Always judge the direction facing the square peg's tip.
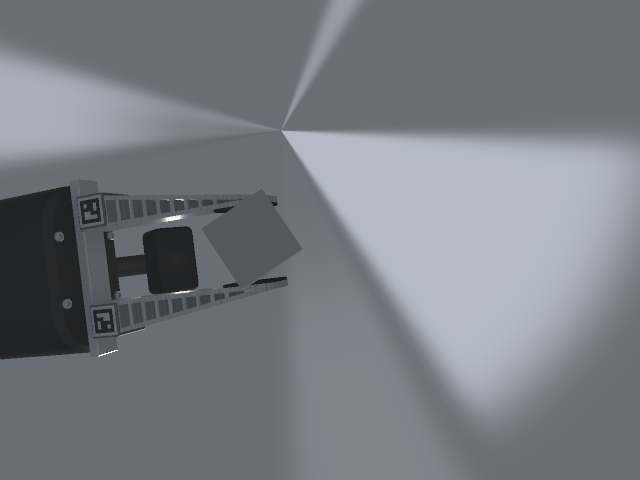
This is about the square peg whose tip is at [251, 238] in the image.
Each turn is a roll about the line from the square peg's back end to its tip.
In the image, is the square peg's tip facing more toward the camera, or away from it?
toward
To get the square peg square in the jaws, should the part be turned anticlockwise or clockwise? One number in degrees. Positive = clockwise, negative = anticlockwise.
+26
